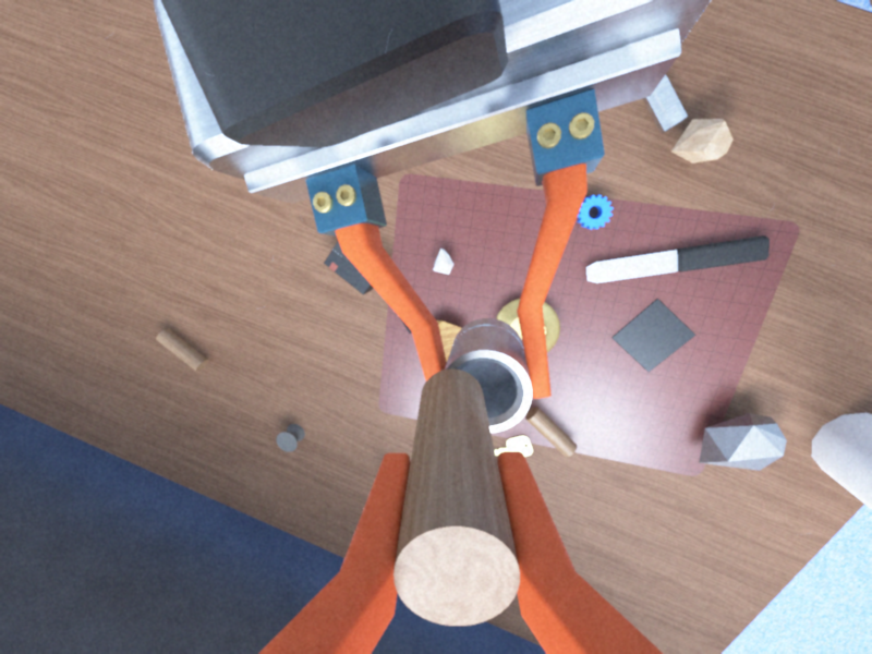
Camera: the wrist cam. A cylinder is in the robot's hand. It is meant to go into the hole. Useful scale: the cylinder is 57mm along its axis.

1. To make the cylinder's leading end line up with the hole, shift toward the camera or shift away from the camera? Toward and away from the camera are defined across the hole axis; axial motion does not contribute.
toward

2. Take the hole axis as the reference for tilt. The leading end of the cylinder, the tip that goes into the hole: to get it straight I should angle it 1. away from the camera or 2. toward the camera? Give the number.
2

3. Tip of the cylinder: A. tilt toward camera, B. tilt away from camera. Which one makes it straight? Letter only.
A

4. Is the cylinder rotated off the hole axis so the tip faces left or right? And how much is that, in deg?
7° left

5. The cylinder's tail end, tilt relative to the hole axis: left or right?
right

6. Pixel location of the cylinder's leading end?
(451, 398)

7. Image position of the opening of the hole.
(484, 393)

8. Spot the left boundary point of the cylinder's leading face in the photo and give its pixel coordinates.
(421, 394)

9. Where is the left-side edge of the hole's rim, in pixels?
(453, 387)

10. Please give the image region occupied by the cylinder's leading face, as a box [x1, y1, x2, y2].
[420, 368, 483, 425]

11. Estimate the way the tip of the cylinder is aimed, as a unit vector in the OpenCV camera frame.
[0.03, -0.27, 0.96]

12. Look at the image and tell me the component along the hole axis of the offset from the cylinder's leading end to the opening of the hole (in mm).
1.3

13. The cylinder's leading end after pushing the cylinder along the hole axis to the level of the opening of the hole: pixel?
(452, 395)

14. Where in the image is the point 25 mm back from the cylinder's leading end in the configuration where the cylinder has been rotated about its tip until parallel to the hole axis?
(439, 451)
